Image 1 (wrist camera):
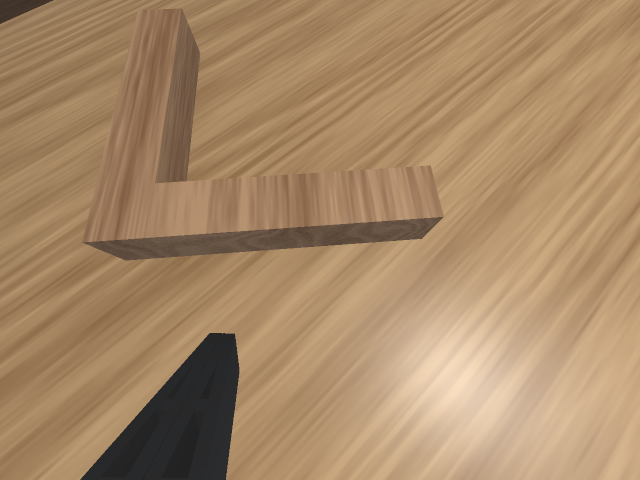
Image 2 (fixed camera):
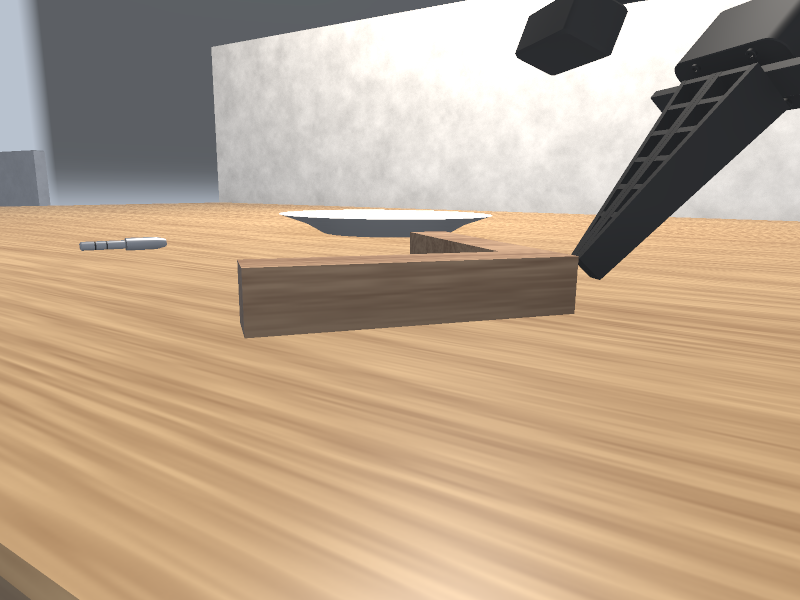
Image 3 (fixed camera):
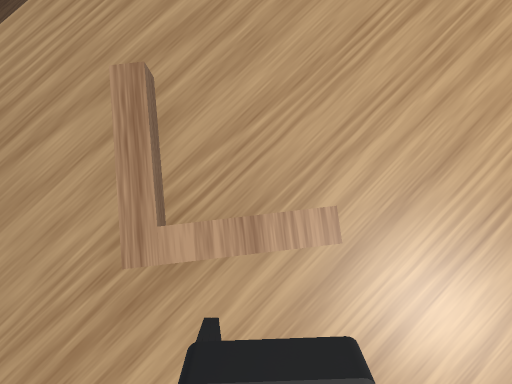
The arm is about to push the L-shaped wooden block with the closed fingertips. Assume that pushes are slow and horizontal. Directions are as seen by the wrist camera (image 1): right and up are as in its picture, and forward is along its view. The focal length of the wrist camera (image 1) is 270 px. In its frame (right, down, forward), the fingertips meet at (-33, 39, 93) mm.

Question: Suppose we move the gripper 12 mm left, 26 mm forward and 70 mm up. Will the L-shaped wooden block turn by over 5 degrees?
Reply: No
